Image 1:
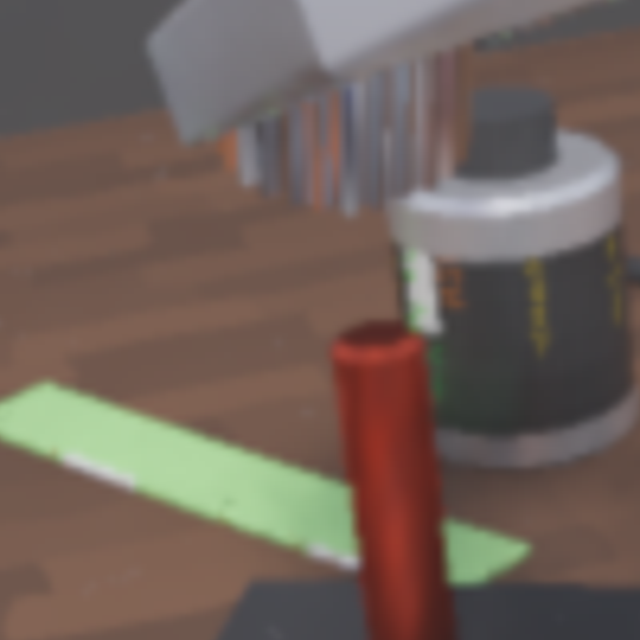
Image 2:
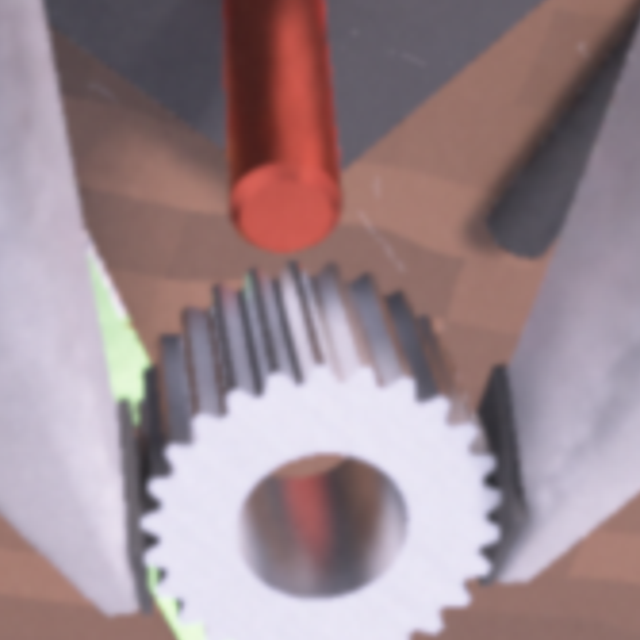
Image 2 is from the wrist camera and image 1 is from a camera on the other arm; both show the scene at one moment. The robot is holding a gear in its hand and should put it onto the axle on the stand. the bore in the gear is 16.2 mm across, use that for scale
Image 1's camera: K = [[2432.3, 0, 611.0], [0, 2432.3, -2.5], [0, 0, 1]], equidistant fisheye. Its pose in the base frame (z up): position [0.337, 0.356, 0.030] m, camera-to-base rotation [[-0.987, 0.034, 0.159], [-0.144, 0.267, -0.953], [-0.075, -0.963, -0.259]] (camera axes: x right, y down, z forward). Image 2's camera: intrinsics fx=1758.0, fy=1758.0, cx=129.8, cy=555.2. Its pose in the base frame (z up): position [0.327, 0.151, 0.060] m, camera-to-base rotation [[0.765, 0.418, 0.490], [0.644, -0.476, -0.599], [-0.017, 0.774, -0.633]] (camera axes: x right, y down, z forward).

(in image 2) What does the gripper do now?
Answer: Swing the gear's rear end 5 deg left and 18 deg away from the camera, pivoting on its leading end. Move the gear 3 mm towards the camera. Then guide it straight on.
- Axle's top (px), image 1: (375, 334)
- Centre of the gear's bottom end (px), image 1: (343, 137)
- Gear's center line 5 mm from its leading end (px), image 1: (343, 106)
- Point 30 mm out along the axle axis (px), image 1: (351, 124)
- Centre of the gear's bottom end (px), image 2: (295, 410)
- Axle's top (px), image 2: (286, 216)
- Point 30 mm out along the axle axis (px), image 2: (297, 407)
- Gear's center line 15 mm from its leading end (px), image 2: (311, 481)
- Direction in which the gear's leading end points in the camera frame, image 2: [-0.03, -0.53, 0.84]
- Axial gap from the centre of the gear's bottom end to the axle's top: 28 mm
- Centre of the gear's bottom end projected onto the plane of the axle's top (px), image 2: (285, 236)
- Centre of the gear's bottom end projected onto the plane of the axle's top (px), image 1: (365, 327)
